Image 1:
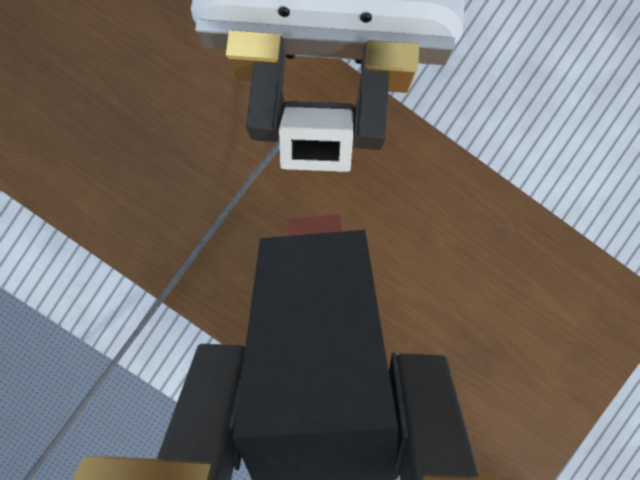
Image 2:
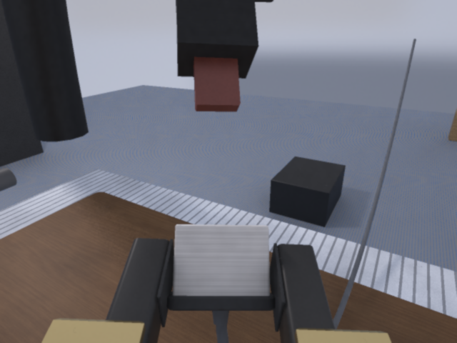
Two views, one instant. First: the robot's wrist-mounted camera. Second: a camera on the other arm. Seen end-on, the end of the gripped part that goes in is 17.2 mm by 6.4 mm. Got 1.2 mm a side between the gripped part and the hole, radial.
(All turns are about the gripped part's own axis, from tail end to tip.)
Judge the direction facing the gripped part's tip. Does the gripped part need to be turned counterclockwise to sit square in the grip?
Yes
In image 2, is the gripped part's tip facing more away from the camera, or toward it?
Toward
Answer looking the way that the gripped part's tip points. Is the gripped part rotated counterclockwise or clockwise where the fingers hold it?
Counterclockwise
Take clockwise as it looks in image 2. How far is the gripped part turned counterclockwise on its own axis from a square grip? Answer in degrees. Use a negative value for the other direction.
-6
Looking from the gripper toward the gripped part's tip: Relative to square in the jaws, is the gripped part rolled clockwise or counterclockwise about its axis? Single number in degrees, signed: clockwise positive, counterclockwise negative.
-6
